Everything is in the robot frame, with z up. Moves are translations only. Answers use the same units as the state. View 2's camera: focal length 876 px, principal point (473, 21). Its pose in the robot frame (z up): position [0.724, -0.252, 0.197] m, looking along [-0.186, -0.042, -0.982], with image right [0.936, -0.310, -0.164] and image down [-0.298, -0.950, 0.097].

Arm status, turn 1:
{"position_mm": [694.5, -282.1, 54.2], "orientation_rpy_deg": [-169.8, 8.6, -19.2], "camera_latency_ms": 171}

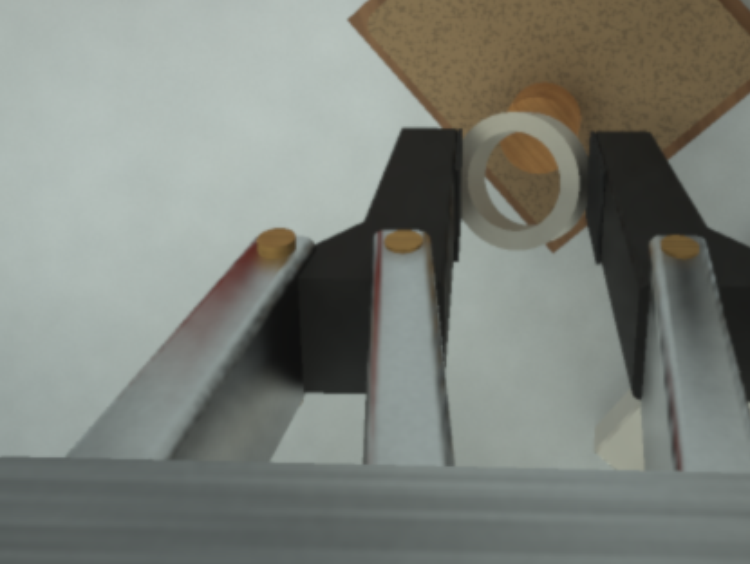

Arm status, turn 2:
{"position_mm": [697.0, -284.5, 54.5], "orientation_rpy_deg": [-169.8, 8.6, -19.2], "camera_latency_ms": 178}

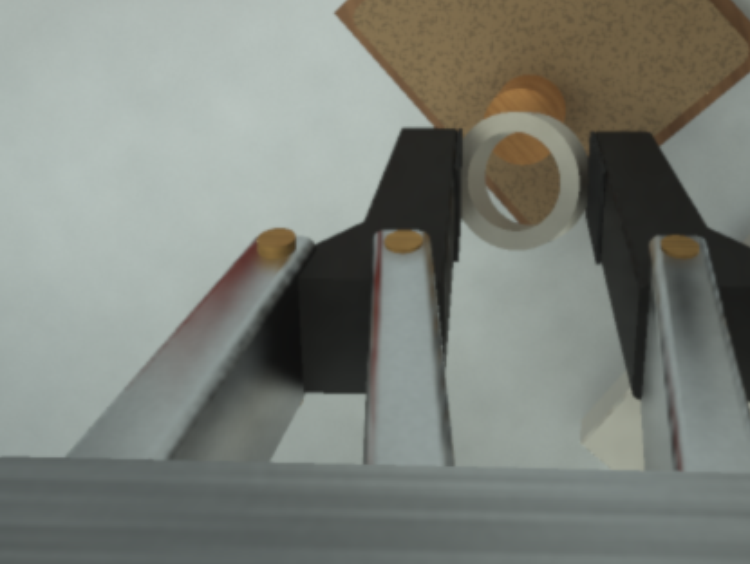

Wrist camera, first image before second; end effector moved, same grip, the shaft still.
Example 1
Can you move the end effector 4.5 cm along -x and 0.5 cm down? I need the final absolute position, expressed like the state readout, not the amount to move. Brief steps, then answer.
Now at [697.0, -284.5, 54.5]
Move by [-45.0, 0.0, -5.0]
x: 697.0 - 45.0 = 652.0
y: -284.5 + 0.0 = -284.5
z: 54.5 - 5.0 = 49.5
Answer: [652.0, -284.5, 49.5]
